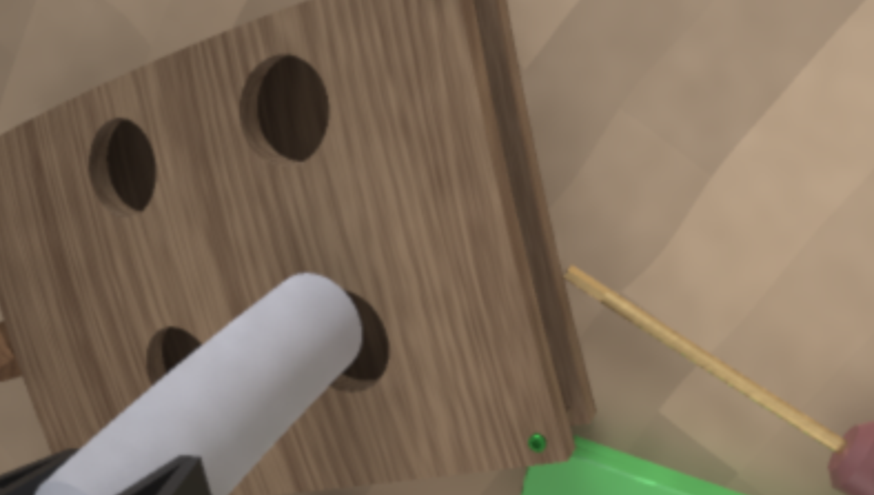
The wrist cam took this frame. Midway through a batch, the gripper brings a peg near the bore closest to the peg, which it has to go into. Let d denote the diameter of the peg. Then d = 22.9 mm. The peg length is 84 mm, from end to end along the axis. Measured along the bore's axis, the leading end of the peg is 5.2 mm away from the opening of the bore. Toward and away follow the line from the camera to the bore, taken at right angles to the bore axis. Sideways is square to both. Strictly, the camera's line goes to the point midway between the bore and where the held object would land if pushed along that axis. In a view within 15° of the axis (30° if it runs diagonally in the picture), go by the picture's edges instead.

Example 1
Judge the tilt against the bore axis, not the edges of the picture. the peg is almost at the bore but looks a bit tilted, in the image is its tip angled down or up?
its tip is angled up.
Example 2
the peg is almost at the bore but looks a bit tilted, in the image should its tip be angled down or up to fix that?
its tip should be angled down.
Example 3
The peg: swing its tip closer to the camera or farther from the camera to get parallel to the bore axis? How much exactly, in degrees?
farther, 3 deg
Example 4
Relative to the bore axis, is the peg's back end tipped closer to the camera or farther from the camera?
farther
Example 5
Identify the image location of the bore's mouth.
x=342, y=341
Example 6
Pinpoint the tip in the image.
x=320, y=319
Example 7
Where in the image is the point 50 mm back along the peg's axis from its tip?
x=191, y=438
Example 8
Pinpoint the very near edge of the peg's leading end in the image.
x=348, y=300
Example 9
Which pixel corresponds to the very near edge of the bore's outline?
x=379, y=316
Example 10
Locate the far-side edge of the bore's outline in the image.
x=307, y=364
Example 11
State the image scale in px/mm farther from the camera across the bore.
3.6
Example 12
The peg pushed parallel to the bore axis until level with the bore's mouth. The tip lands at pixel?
x=332, y=312
